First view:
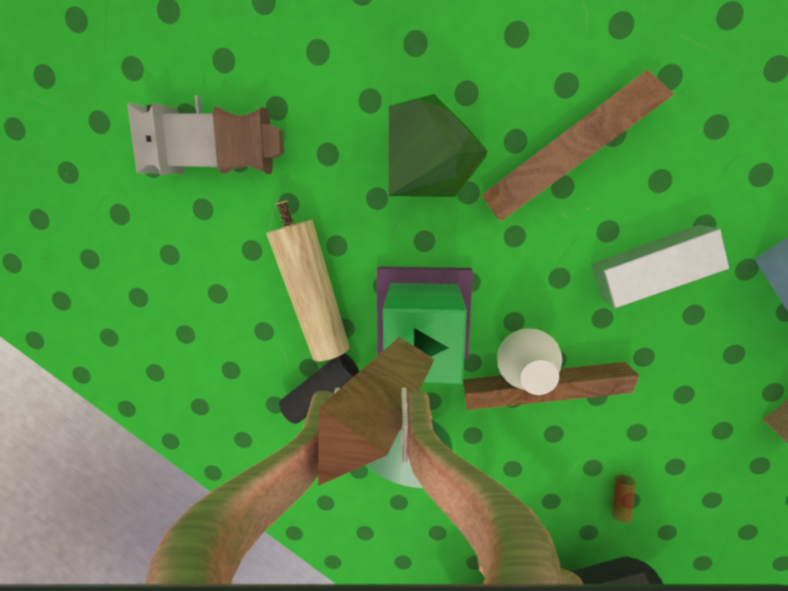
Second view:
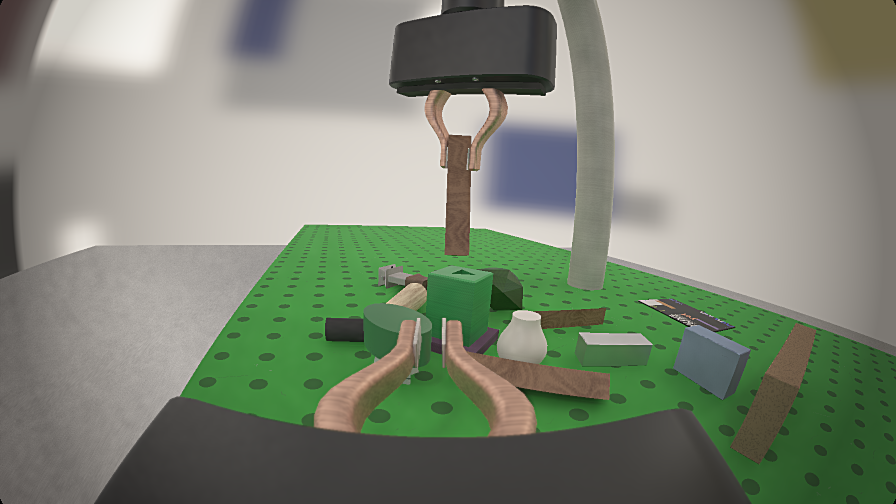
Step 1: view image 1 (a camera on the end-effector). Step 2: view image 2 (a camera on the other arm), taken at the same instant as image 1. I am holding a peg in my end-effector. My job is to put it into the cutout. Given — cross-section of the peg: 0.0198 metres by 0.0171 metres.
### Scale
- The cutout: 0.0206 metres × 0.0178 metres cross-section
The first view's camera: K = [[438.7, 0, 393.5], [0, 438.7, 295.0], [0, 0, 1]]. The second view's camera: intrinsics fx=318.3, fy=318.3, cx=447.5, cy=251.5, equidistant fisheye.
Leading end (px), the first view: (410, 357)
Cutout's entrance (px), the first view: (425, 347)
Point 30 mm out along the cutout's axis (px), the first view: (425, 373)
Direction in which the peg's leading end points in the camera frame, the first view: [0.20, -0.07, 0.98]
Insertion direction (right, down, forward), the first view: [0.06, -0.26, 0.96]
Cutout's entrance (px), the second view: (463, 272)
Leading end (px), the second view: (456, 255)
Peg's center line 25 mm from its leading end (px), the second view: (457, 225)
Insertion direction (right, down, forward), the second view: [-0.07, 0.98, 0.17]
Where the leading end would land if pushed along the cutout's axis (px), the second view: (455, 271)
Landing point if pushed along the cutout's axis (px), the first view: (411, 347)

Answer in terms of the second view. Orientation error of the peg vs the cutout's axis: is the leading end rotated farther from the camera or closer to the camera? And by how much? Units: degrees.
13 deg closer

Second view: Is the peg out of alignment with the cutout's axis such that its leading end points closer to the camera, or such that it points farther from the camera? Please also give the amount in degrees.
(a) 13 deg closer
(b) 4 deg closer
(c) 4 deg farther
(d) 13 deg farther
a

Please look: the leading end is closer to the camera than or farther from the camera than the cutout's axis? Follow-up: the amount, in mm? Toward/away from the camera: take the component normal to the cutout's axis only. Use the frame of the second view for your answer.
2.8 mm farther

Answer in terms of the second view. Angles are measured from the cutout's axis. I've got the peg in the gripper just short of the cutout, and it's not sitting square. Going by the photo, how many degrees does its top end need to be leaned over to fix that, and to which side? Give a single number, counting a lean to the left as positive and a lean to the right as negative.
-3°

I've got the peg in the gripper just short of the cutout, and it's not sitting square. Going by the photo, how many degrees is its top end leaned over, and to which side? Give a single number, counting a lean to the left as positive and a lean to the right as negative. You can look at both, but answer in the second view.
3°
